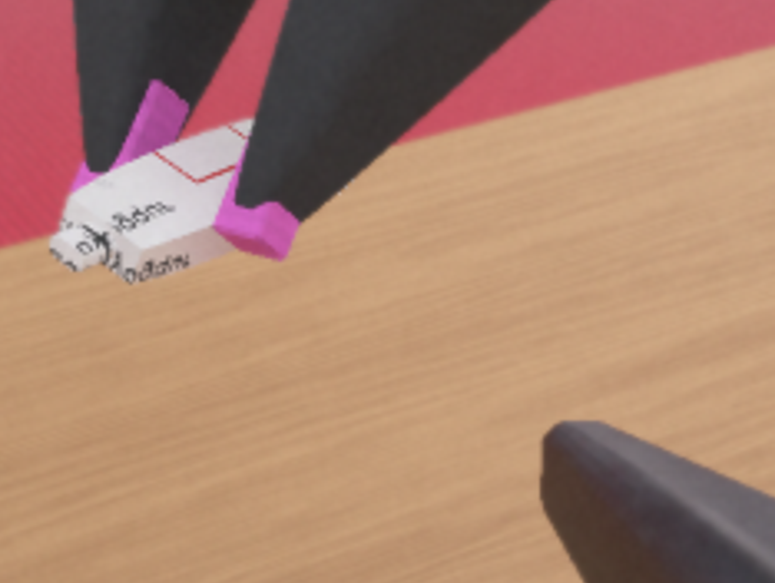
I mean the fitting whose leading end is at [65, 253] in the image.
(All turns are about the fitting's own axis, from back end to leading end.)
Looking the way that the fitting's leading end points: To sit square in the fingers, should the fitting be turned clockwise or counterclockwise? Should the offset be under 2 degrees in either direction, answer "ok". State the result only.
Clockwise

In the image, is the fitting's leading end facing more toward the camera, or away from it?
Toward

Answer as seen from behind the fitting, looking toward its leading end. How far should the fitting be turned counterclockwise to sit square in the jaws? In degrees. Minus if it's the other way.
-22

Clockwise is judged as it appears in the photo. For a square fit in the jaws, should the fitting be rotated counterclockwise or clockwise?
Counterclockwise

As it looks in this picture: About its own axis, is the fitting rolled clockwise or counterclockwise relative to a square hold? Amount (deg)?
22 degrees clockwise
